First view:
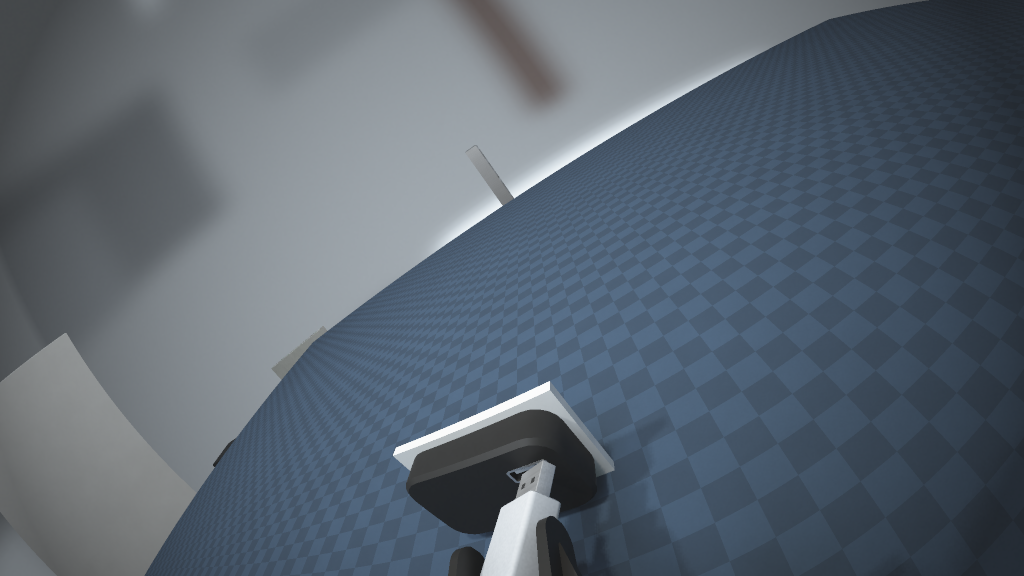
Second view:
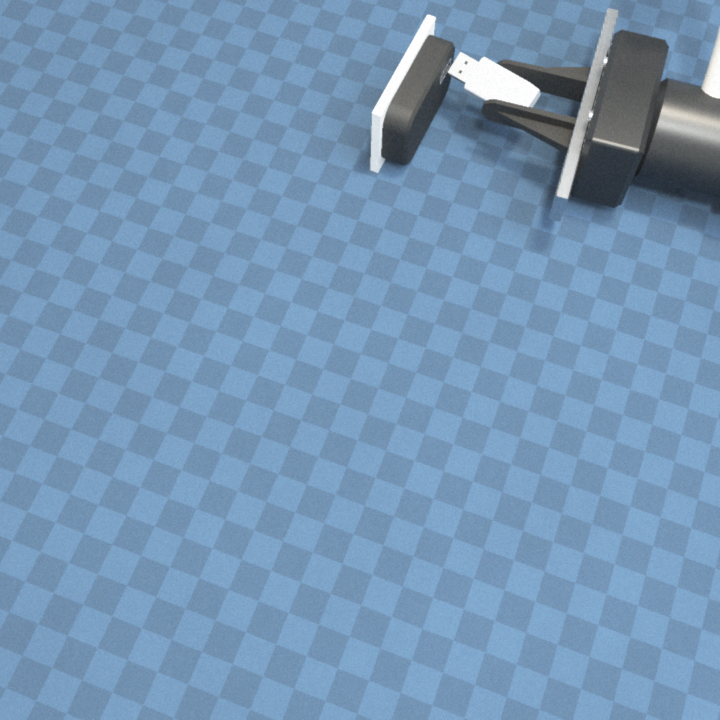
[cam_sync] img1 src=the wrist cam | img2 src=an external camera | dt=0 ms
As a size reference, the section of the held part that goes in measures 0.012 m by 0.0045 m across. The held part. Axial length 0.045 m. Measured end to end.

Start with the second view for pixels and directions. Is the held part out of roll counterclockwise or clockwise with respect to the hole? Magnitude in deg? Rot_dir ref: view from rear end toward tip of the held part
25° counterclockwise
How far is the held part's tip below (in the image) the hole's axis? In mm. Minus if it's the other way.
-5.0
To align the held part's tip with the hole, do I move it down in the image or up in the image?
down
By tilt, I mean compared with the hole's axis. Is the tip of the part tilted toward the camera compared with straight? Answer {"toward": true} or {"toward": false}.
{"toward": false}
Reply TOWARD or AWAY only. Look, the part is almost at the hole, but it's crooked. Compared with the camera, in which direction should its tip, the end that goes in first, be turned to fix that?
TOWARD
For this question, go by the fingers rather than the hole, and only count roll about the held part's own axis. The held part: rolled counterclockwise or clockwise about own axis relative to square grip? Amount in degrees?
26° counterclockwise
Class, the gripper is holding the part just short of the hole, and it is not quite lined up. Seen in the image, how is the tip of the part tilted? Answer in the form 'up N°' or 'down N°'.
up 9°
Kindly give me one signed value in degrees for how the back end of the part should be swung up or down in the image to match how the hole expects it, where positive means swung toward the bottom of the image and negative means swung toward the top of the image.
-9°
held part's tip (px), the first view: (538, 470)
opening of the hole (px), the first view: (530, 471)
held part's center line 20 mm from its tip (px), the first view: (523, 530)
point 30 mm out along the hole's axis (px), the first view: (524, 558)
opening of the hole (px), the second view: (445, 71)
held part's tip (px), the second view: (454, 63)
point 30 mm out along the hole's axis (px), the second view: (500, 91)
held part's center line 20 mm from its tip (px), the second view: (487, 82)
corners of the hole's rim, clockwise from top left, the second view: (450, 59), (449, 65), (440, 83), (441, 76)
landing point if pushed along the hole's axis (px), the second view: (449, 61)
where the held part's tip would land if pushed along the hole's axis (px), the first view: (538, 463)
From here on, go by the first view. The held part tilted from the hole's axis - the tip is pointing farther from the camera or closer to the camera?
closer
